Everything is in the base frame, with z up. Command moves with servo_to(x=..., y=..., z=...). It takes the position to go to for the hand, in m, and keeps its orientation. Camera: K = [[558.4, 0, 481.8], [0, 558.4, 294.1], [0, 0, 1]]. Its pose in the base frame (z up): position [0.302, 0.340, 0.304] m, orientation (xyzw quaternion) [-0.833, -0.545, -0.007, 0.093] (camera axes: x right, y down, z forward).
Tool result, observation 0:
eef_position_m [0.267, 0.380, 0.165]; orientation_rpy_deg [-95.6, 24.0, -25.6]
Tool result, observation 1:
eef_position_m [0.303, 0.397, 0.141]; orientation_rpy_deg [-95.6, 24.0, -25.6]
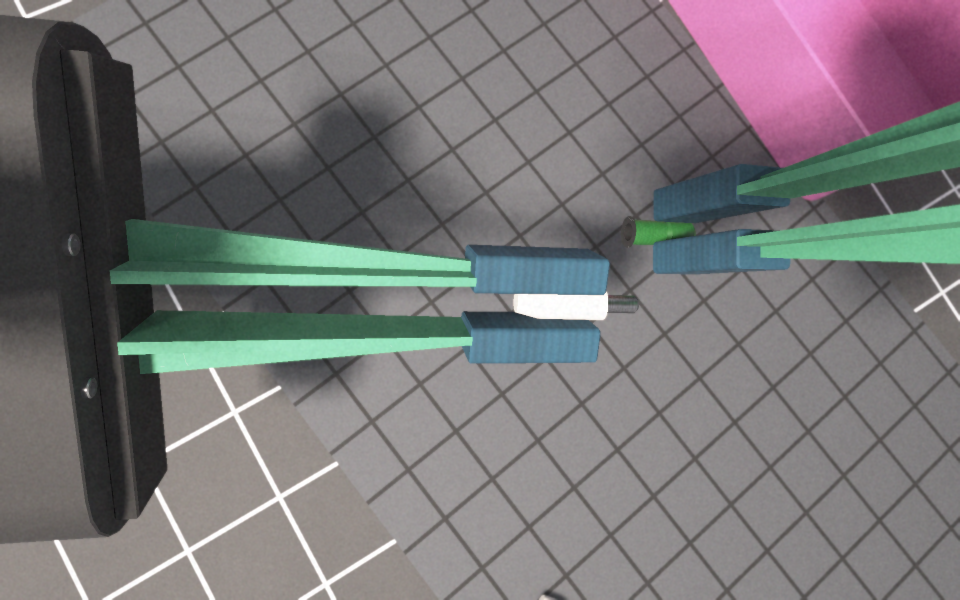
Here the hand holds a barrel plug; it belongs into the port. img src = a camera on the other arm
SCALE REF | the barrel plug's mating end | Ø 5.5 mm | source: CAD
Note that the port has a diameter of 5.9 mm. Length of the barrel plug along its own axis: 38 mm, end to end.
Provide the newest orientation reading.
[-95.6, 24.0, -25.6]

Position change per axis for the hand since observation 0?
[0.036, 0.017, -0.024]

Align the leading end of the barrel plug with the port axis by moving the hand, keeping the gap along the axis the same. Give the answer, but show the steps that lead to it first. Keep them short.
Now at [0.303, 0.397, 0.141]
Move by [-0.024, 0.009, -0.011]
x: 0.303 - 0.024 = 0.279
y: 0.397 + 0.009 = 0.406
z: 0.141 - 0.011 = 0.130
Answer: servo_to(x=0.279, y=0.406, z=0.130)
